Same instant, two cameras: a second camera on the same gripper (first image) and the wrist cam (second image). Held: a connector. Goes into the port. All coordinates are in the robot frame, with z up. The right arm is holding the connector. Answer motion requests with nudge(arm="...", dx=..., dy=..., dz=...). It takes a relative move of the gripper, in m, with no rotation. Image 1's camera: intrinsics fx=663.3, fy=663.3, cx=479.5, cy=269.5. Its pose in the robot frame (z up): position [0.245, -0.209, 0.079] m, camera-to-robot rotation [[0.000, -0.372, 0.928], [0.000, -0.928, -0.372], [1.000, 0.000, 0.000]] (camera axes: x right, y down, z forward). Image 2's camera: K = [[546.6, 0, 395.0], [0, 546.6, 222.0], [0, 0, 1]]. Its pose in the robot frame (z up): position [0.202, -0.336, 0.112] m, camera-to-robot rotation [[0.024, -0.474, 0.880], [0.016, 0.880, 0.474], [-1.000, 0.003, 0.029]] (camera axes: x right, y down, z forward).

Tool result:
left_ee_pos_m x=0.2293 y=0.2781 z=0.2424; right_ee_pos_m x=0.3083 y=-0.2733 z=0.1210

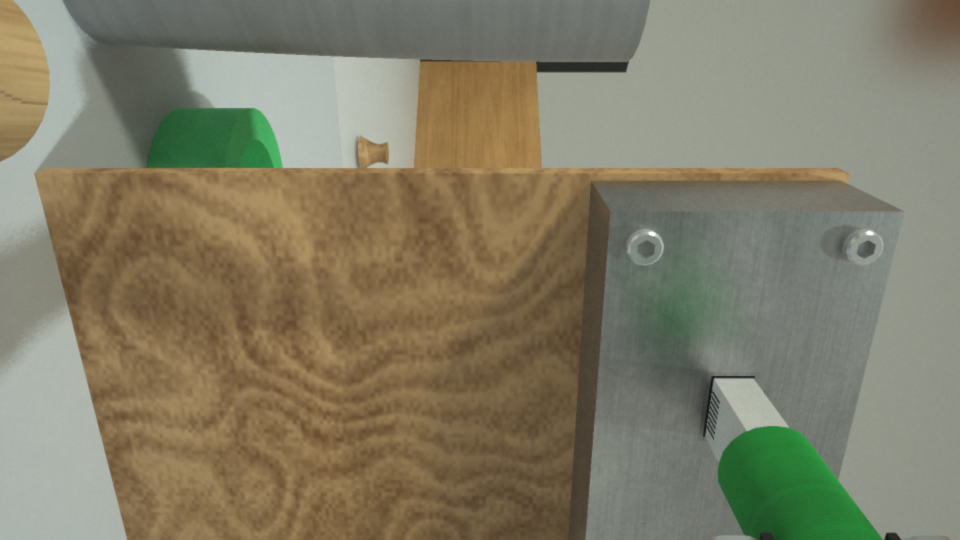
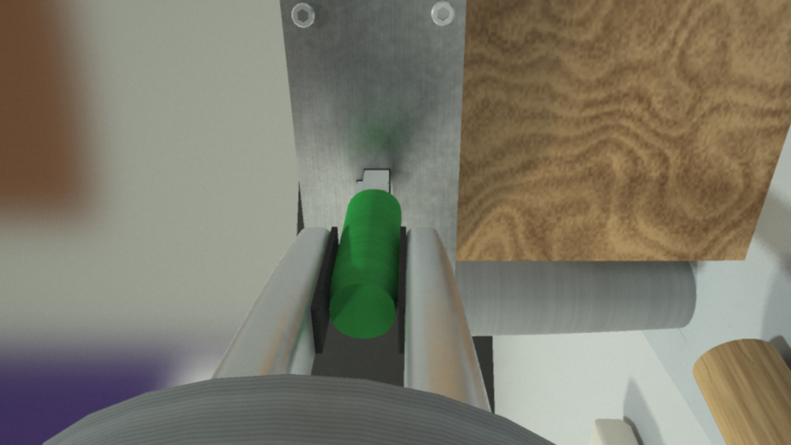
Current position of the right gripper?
x=0.3083 y=-0.2733 z=0.1210
